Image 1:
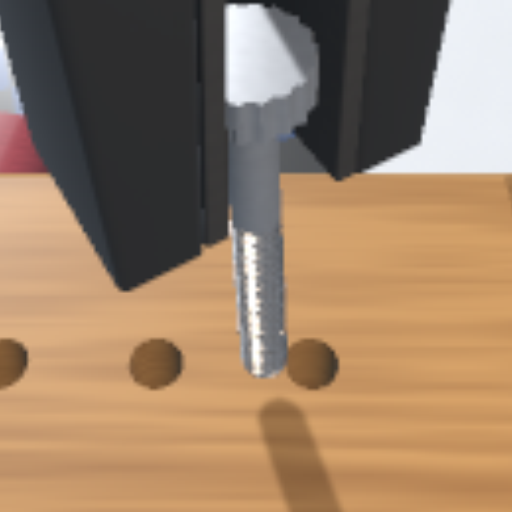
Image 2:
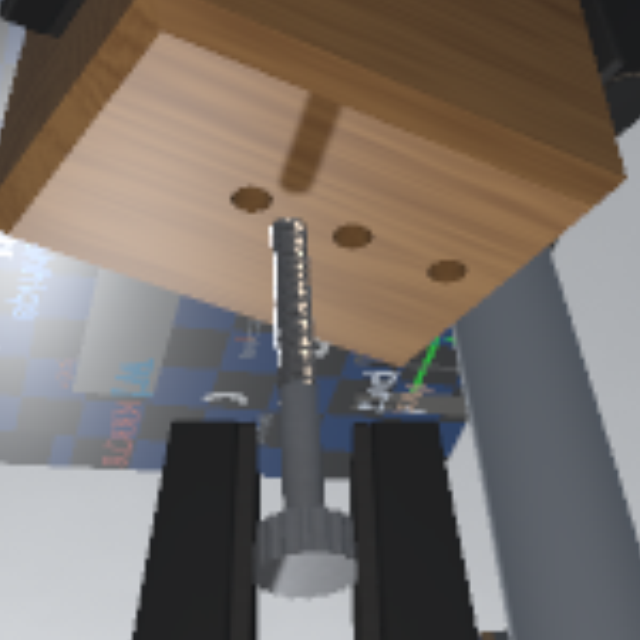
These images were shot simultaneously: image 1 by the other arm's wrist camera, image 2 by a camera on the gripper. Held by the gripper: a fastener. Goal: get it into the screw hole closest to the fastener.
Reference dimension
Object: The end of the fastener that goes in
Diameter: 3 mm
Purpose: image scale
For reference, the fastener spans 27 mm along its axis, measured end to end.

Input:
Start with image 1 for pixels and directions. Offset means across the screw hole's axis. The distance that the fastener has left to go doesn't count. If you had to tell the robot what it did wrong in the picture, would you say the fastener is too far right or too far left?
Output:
I'd say it's too far left.
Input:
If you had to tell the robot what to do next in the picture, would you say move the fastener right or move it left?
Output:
I'd say move it right.
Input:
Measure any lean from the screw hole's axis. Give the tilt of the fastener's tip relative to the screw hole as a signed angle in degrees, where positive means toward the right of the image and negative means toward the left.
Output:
+2.6°
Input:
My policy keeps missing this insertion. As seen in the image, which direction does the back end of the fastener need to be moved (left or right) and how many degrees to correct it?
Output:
Right, 2.6 degrees
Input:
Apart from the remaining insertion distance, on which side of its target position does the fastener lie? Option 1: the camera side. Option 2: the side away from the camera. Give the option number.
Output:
1
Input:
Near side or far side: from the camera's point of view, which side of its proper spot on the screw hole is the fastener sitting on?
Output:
Near side
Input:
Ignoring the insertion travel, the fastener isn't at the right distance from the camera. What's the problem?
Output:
It's too close to the camera.
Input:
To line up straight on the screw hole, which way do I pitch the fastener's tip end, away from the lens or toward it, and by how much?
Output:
Toward the lens, 1.7°
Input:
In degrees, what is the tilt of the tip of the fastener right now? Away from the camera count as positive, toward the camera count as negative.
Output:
+1.7°
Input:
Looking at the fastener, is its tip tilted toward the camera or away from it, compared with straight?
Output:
away
